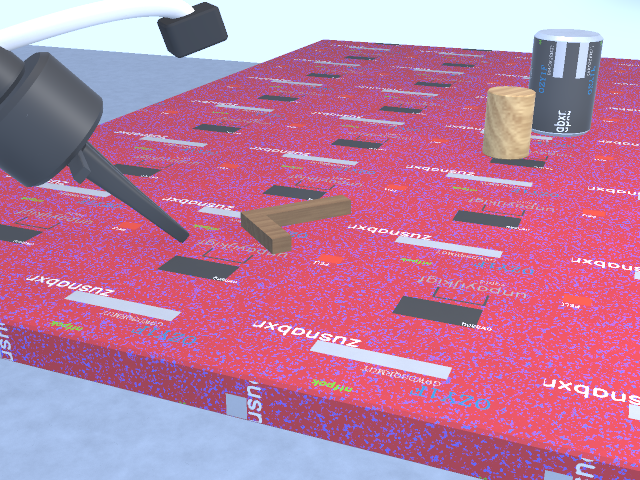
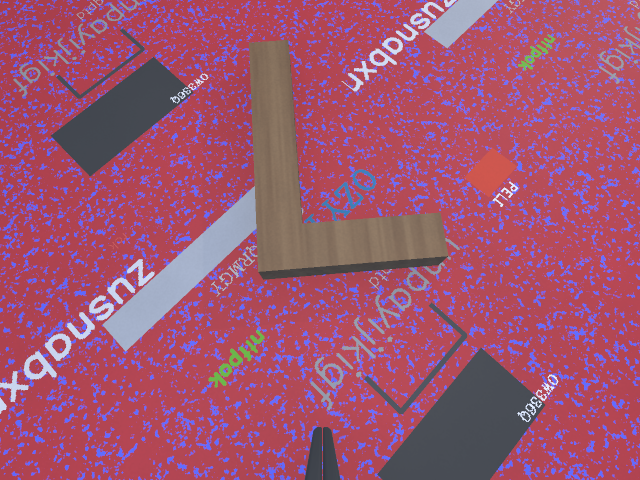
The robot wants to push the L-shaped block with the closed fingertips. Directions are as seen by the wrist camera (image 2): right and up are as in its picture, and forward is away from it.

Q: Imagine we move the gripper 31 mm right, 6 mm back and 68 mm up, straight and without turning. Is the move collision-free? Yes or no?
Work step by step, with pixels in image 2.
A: Path of the gripper's tip: (322, 435) to (430, 209)
Height above the table: 5 mm to 32 mm
Nothing is in the way.
Answer: Yes

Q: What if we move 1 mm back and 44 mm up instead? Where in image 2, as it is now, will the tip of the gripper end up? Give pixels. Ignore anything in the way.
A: (322, 293)

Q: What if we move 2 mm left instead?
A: (315, 435)
